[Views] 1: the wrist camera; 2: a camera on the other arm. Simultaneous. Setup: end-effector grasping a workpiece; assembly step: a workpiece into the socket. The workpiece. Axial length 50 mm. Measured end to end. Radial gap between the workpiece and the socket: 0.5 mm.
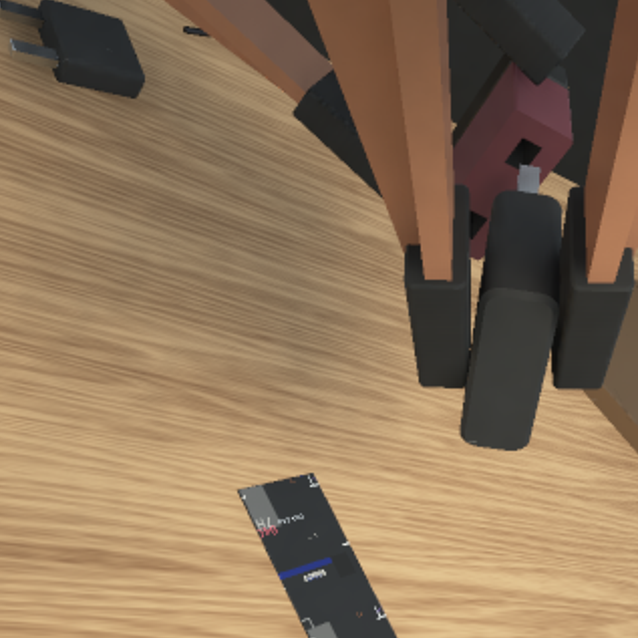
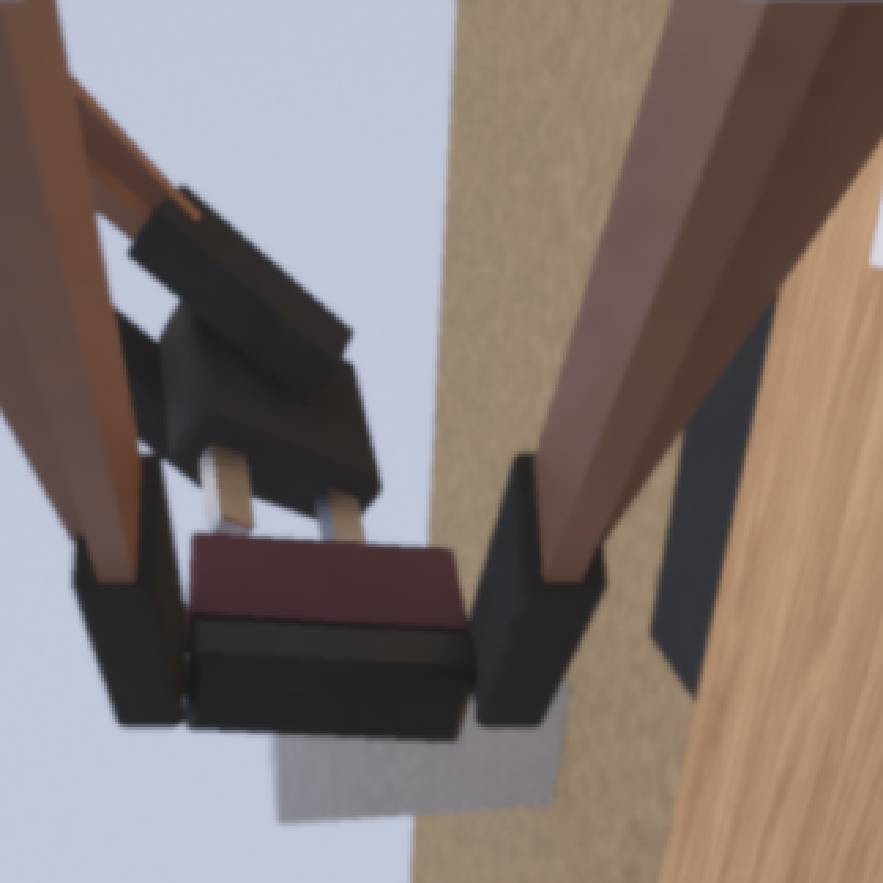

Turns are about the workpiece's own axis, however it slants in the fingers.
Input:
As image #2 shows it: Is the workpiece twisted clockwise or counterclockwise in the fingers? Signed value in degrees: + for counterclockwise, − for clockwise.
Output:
7
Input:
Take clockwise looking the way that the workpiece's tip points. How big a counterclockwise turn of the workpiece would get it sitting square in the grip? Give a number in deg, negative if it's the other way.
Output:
7
